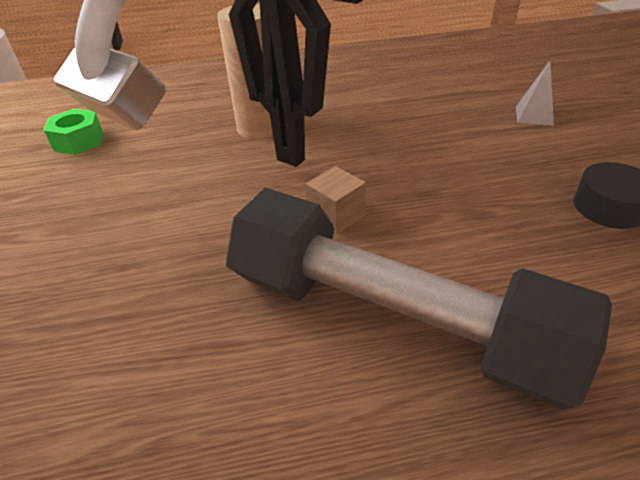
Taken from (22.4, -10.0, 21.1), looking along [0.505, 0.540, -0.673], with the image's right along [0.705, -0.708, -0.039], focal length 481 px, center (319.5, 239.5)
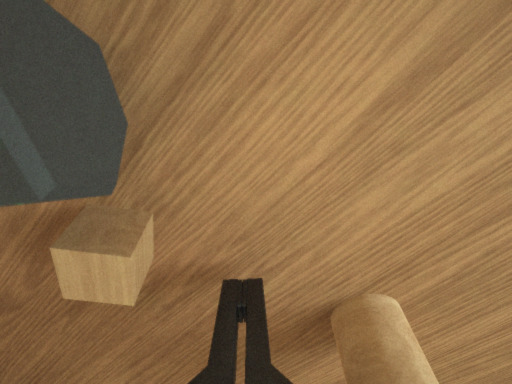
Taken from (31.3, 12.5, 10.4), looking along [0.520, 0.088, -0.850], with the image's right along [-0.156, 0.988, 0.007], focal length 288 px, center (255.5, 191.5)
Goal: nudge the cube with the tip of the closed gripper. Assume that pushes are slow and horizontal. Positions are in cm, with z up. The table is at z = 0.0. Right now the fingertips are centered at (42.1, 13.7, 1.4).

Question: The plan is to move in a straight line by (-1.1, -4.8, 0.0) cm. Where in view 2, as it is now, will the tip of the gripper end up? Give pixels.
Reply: (135, 260)

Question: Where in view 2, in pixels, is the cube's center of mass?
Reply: (110, 253)

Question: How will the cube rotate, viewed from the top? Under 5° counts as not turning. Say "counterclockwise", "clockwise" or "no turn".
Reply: no turn
